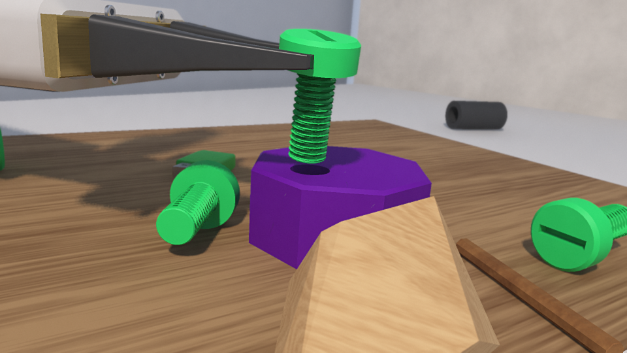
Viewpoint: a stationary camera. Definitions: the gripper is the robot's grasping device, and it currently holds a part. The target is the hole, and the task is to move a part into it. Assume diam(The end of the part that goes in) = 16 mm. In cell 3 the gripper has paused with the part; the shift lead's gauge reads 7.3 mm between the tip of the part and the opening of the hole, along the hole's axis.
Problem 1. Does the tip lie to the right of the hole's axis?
No
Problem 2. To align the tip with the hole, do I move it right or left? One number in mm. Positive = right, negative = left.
1.7
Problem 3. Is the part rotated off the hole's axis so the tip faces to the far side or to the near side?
Far side
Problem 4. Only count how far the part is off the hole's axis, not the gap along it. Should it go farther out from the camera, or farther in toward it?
Farther out from the camera, 6.9 mm.
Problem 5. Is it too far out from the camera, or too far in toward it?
Too far in toward the camera, 6.9 mm.
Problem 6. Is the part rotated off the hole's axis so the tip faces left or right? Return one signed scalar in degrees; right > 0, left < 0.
-2.9
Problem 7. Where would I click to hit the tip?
(307, 156)
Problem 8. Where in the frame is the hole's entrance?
(310, 169)
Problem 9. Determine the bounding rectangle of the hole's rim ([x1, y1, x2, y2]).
[290, 164, 330, 175]
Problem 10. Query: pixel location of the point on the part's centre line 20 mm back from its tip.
(312, 109)
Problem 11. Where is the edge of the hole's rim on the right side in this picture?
(330, 170)
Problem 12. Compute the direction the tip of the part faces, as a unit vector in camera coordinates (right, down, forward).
[-0.11, 0.90, 0.42]
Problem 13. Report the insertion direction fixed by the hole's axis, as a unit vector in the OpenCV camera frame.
[-0.07, 0.96, 0.27]
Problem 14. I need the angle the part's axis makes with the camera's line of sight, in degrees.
67.7
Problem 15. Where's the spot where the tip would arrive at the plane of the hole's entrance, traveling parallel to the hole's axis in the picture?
(305, 173)
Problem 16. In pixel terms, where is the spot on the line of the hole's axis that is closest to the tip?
(311, 152)
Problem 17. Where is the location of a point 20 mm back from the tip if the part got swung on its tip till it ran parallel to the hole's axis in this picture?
(310, 107)
